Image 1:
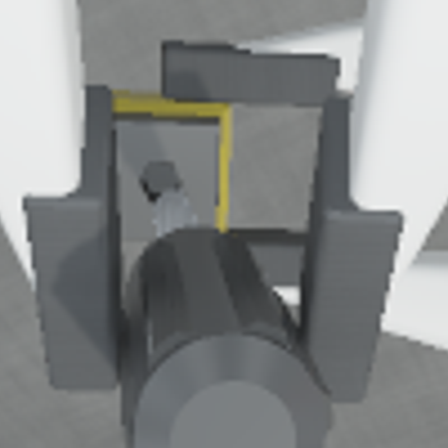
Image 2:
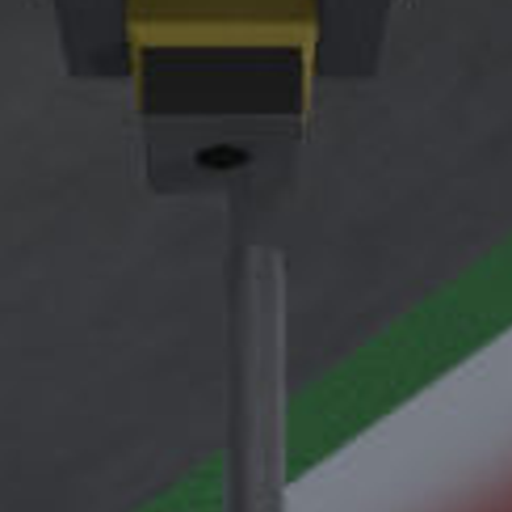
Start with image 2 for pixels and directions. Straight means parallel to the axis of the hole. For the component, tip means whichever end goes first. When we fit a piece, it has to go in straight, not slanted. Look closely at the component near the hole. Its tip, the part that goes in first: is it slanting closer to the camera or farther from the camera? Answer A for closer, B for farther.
B

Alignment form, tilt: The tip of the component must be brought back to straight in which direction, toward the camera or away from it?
The tip must be brought back 5° toward the camera.

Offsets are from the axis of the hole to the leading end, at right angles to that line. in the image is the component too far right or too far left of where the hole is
too far right

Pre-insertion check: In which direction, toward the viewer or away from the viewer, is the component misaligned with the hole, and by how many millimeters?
Toward the viewer, 2.0 mm

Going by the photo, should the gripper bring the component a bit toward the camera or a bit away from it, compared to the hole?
A bit away from the camera, 2.0 mm.
